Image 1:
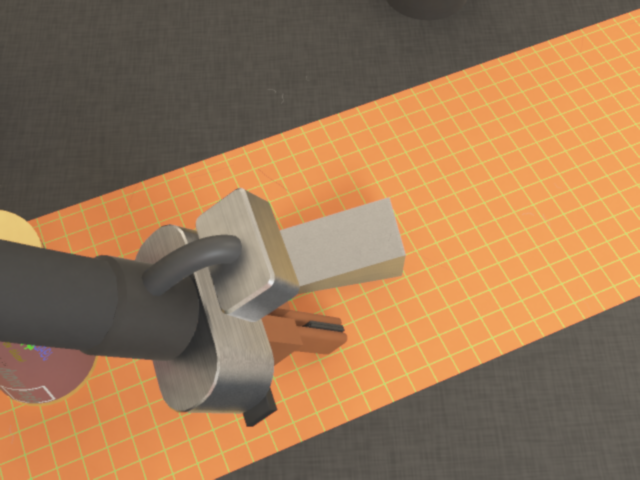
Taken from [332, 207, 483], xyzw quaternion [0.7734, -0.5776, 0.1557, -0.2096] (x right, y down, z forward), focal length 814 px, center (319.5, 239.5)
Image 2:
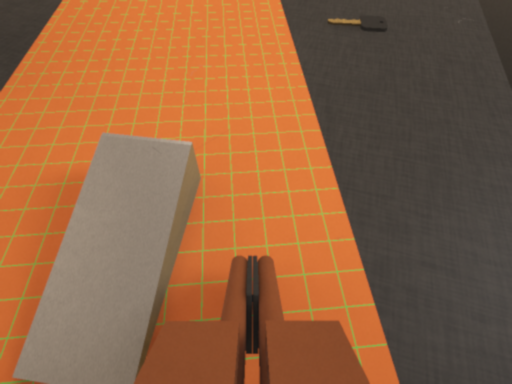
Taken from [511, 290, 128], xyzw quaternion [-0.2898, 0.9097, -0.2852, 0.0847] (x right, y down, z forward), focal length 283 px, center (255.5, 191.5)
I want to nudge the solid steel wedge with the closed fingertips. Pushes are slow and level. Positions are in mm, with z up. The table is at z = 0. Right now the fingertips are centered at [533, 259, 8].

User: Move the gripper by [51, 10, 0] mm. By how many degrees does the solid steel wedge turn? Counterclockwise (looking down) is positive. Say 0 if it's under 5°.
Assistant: 0
